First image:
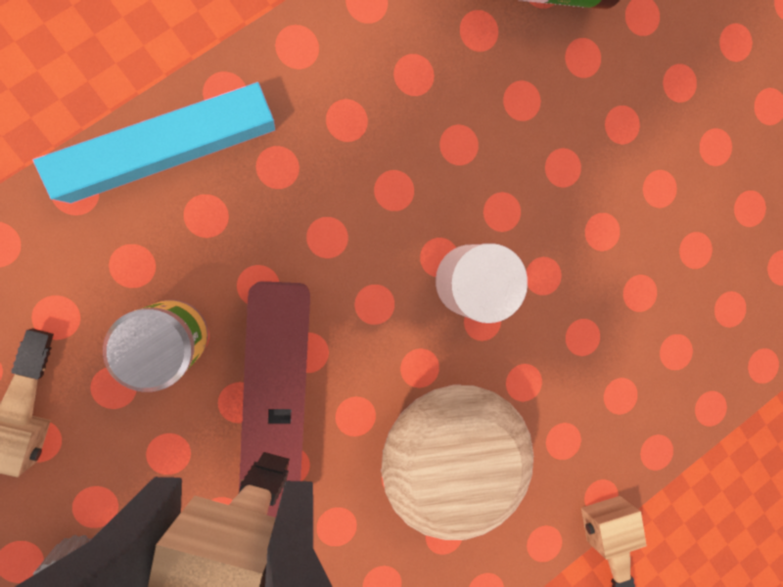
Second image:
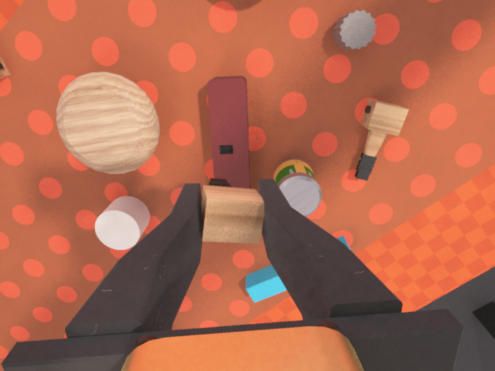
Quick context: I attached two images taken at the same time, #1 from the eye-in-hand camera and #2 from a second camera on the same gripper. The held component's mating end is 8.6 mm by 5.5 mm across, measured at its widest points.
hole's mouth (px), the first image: (279, 416)
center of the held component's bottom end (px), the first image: (275, 462)
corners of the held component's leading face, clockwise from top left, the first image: (264, 451), (289, 458), (285, 473), (261, 466)
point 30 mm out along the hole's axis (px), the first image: (277, 441)
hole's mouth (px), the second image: (226, 149)
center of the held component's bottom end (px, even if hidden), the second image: (217, 183)
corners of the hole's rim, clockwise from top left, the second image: (219, 145), (232, 144), (233, 153), (219, 154)
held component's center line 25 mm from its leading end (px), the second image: (223, 196)
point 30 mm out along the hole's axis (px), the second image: (222, 162)
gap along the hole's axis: 56.7 mm
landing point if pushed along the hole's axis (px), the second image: (226, 153)
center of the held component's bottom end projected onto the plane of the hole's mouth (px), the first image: (280, 409)
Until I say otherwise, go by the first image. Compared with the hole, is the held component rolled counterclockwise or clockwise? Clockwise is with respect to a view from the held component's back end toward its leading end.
clockwise
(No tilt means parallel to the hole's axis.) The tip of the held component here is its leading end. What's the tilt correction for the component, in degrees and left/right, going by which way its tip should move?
13° left
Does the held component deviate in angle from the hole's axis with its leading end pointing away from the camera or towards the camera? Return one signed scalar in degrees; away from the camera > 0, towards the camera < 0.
-7
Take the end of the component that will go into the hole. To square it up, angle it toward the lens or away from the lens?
Away from the lens
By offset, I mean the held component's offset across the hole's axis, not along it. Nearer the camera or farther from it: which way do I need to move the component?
Farther from it.
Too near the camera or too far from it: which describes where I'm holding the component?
Too near the camera.
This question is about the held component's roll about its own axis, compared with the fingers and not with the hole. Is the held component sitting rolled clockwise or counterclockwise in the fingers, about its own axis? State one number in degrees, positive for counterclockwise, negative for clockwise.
-10
